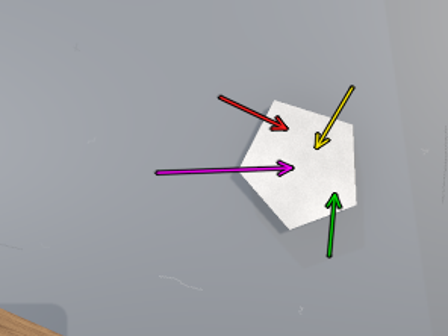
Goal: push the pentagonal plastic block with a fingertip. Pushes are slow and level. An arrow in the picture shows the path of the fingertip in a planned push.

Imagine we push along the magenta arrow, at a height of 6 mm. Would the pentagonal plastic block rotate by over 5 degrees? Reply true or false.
false
